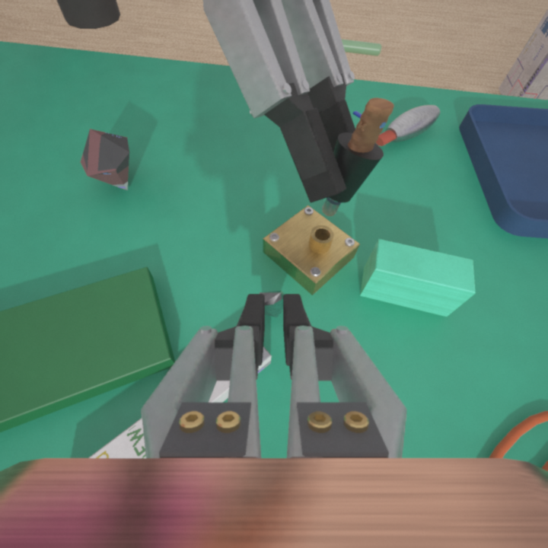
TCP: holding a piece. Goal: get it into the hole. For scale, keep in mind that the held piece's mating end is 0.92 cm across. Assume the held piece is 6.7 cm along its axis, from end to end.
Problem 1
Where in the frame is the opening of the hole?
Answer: x=322, y=234

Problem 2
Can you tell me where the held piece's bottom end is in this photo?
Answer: x=328, y=212

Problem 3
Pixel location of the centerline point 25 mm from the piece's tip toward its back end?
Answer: x=344, y=178

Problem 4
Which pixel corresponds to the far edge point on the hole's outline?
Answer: x=323, y=228

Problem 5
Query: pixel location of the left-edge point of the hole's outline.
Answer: x=314, y=232

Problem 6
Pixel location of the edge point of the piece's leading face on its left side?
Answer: x=322, y=210

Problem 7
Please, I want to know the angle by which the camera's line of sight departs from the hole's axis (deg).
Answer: 40 deg

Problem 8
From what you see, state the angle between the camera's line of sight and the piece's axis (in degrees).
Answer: 57 deg

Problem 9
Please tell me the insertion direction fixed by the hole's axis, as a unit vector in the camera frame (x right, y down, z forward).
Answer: [-0.04, 0.52, 0.85]

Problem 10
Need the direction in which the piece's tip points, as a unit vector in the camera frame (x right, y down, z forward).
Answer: [-0.26, 0.63, 0.73]

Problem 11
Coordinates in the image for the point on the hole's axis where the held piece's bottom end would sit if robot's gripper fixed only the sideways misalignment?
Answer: x=326, y=218

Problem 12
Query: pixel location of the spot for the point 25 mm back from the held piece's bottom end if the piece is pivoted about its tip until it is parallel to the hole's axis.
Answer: x=336, y=181

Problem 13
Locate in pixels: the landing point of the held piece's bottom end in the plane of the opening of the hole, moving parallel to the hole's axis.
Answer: x=323, y=228

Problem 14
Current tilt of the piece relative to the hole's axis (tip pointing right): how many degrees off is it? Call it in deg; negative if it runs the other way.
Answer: -10

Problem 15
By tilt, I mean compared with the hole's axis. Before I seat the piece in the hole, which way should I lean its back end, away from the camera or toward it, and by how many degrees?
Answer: Toward the camera, by 13 degrees.

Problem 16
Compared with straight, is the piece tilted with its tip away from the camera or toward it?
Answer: It's tilted with its tip toward the camera.

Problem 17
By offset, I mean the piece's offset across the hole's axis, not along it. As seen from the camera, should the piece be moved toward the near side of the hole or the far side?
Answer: near
